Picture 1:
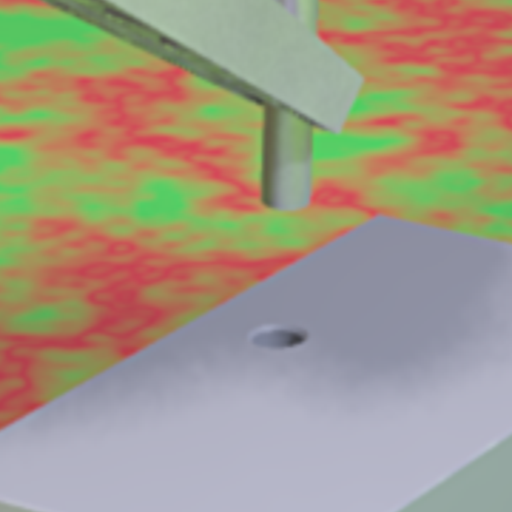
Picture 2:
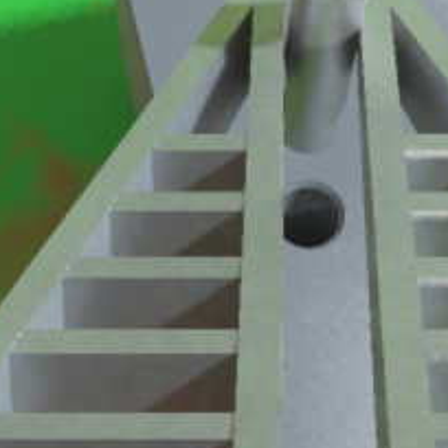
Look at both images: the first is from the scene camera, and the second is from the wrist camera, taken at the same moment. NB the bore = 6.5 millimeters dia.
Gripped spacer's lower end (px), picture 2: [307, 123]
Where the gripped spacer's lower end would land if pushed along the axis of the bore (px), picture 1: [287, 332]
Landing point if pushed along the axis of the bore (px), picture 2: [306, 199]
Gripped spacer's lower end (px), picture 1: [285, 200]
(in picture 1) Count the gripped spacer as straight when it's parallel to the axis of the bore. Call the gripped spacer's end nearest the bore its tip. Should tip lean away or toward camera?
toward
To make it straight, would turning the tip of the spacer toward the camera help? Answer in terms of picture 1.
Yes
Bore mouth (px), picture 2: [307, 215]
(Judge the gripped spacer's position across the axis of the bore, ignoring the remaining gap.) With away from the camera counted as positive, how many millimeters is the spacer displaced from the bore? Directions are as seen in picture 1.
1.1 mm
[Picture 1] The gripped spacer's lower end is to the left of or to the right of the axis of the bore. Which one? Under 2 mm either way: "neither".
neither
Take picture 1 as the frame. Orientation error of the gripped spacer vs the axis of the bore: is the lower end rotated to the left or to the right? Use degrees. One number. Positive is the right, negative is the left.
-3
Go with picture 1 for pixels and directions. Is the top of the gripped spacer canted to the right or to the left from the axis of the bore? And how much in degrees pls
Right, 3°
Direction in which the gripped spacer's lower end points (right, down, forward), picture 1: [-0.04, 0.84, 0.54]
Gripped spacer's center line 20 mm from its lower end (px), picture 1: [290, 44]
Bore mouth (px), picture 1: [277, 336]
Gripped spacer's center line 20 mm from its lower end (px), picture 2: [325, 20]
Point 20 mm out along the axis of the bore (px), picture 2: [308, 127]
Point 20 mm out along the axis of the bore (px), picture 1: [274, 182]
